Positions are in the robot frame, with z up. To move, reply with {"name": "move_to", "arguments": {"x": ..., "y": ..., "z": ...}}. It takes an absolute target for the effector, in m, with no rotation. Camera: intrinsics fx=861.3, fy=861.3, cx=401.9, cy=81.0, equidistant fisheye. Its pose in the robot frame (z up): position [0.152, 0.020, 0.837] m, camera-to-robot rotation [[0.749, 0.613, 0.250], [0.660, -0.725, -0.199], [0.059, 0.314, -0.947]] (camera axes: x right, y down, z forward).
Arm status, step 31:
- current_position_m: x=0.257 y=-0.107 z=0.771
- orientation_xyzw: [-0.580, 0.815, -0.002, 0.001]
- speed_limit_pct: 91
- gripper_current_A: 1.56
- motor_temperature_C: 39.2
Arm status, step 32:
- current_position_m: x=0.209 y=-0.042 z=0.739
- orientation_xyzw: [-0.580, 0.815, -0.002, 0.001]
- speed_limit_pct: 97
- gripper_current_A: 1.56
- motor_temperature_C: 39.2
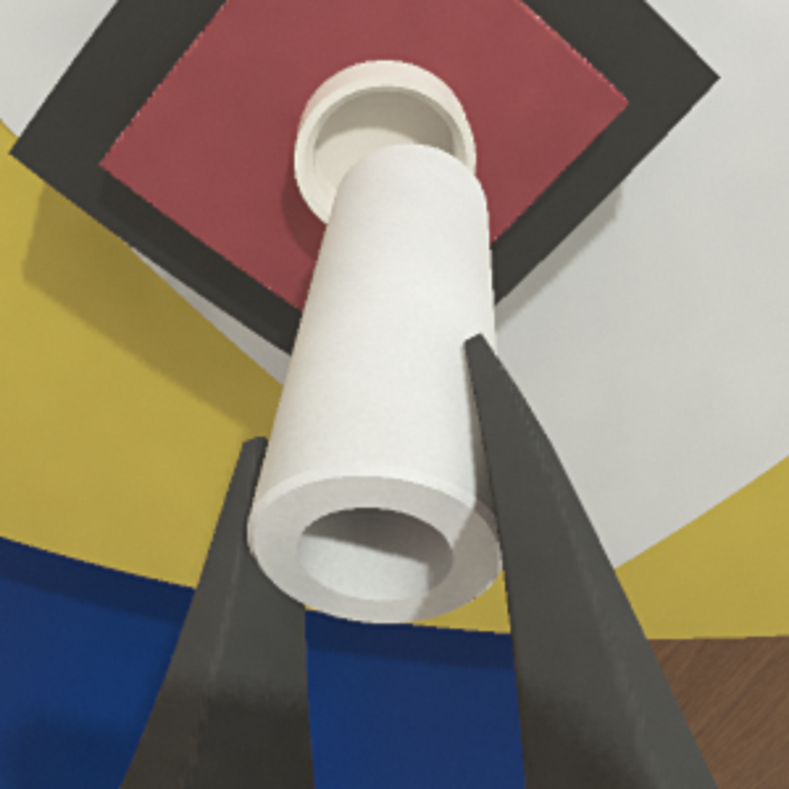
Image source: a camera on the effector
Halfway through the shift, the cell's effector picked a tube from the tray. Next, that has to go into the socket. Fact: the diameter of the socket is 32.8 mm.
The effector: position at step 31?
x=0.257 y=-0.107 z=0.771
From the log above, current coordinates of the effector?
x=0.209 y=-0.042 z=0.739
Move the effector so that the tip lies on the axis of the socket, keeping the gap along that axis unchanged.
{"name": "move_to", "arguments": {"x": 0.203, "y": -0.042, "z": 0.739}}
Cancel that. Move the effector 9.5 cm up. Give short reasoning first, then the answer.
Now at x=0.209 y=-0.042 z=0.739
Move by x=0.000 y=0.000 z=0.095
x: 0.209 + 0.000 = 0.209
y: -0.042 + 0.000 = -0.042
z: 0.739 + 0.095 = 0.834
=> {"name": "move_to", "arguments": {"x": 0.209, "y": -0.042, "z": 0.834}}
